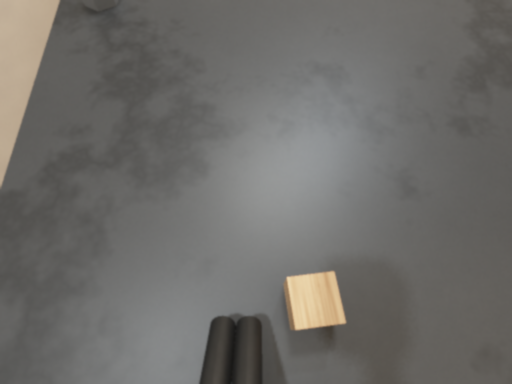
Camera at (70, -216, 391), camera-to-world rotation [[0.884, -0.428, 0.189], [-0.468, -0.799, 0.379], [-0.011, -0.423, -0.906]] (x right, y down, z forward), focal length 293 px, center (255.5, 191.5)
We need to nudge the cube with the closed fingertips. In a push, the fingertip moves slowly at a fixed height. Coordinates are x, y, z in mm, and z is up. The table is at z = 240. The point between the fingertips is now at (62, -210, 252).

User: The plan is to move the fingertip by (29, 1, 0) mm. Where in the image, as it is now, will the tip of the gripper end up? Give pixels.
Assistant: (291, 288)

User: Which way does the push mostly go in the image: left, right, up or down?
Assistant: right

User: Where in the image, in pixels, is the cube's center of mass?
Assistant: (311, 301)

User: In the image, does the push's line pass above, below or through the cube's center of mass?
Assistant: Above it

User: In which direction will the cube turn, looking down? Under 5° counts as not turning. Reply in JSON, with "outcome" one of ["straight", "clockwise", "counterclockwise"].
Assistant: {"outcome": "clockwise"}

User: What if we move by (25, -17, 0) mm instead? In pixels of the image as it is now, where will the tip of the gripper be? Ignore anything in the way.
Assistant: (306, 333)

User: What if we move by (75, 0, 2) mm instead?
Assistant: (377, 242)
